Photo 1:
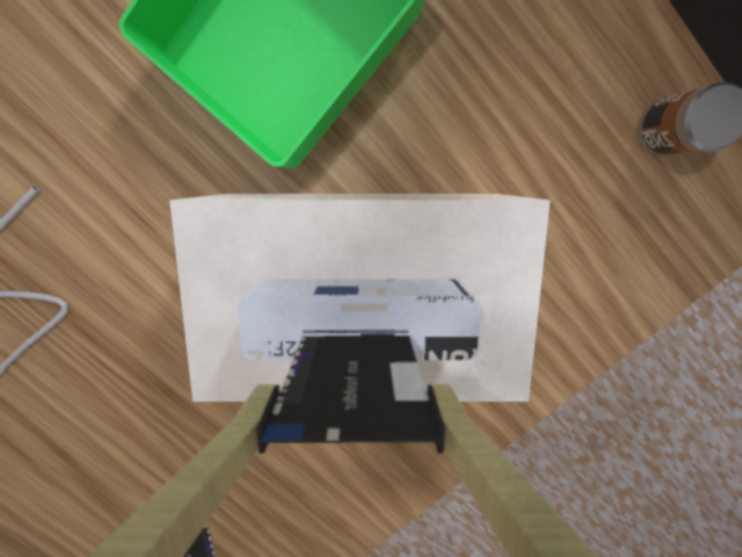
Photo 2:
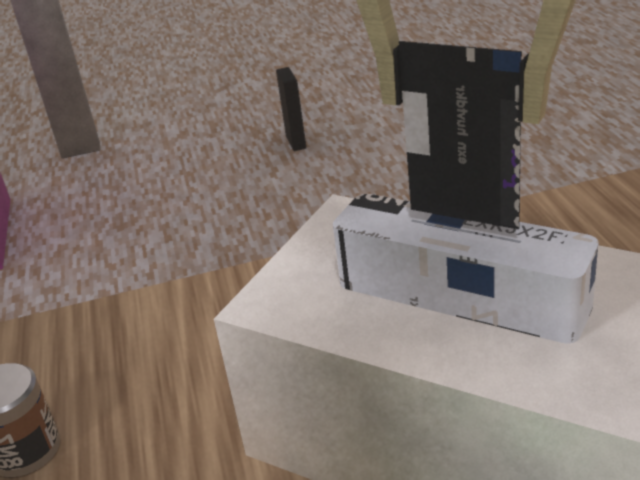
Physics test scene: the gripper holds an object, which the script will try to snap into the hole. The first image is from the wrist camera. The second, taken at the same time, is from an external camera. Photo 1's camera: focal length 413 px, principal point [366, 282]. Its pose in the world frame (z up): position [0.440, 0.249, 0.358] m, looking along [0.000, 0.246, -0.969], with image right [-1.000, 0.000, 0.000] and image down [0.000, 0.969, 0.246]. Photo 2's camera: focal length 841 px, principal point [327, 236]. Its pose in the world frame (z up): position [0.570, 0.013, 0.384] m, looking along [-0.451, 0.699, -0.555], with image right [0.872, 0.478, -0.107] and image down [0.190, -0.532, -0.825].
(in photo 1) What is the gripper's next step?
It's lined up and straight, so push it straight in.
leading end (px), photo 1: [355, 336]
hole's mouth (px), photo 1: [355, 331]
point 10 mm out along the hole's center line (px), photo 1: [355, 339]
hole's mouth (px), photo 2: [464, 230]
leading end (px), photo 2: [463, 219]
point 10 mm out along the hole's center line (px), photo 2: [464, 213]
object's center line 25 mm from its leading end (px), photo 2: [462, 173]
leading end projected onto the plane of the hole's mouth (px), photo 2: [463, 231]
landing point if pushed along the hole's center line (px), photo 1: [356, 331]
